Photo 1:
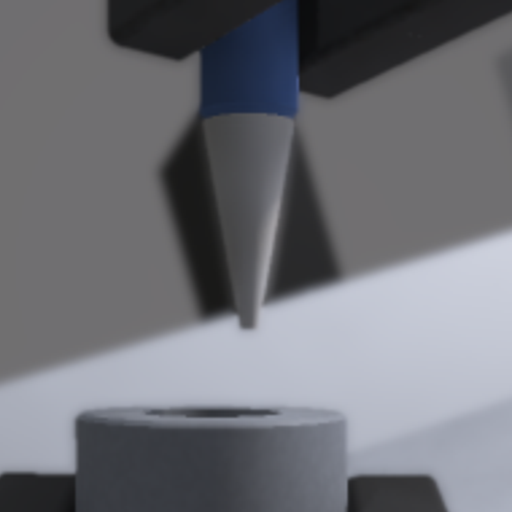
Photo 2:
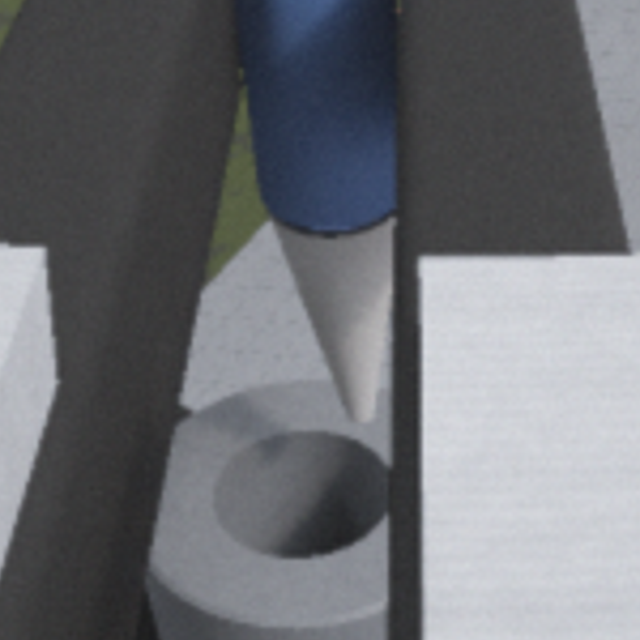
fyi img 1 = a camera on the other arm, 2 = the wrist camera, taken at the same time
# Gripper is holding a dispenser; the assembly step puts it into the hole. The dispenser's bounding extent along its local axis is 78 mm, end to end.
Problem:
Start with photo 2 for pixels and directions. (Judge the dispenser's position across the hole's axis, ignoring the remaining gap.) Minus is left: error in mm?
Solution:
4.6 mm
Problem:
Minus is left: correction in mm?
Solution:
-4.6 mm
